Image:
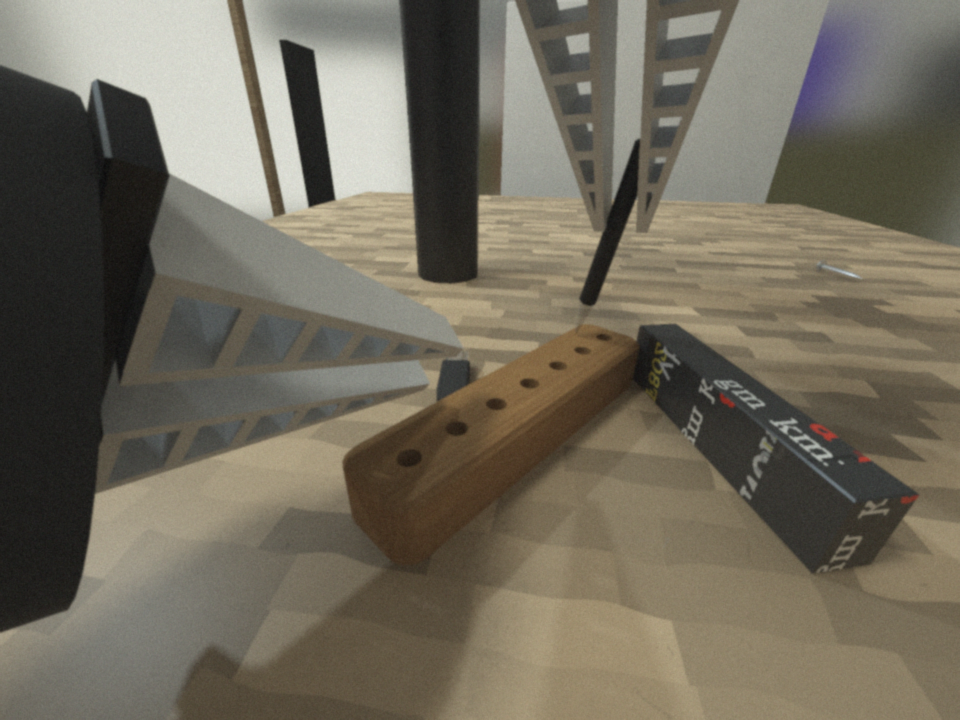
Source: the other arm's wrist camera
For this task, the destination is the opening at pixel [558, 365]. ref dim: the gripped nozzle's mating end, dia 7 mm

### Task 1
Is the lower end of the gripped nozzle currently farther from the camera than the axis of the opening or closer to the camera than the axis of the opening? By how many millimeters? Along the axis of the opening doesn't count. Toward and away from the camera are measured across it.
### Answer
Farther, 34.2 mm

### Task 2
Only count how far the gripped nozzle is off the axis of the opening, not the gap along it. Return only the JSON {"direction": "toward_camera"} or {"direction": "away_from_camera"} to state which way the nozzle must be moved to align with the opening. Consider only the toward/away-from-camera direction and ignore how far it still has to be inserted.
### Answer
{"direction": "toward_camera"}

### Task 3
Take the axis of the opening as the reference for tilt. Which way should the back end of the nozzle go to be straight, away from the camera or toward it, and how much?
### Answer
Away from the camera, 5 degrees.

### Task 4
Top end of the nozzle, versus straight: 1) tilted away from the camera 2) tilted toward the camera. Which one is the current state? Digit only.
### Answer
2

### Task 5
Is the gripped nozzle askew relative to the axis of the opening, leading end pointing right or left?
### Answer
Left

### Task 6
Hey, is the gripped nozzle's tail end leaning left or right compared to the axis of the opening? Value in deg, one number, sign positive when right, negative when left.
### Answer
+11

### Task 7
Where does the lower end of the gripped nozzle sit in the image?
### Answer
(576, 332)

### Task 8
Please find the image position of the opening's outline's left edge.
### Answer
(549, 364)

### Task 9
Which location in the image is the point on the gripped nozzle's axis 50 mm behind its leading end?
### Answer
(611, 236)

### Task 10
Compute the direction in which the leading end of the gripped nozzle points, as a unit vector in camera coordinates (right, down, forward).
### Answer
[-0.17, 0.81, 0.57]

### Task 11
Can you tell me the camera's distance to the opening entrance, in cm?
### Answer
18.2 cm

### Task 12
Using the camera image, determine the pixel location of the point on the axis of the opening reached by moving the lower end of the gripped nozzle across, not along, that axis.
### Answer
(558, 362)

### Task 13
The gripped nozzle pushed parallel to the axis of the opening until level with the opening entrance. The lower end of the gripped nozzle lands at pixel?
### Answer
(575, 335)

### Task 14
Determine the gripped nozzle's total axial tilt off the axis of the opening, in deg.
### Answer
12°
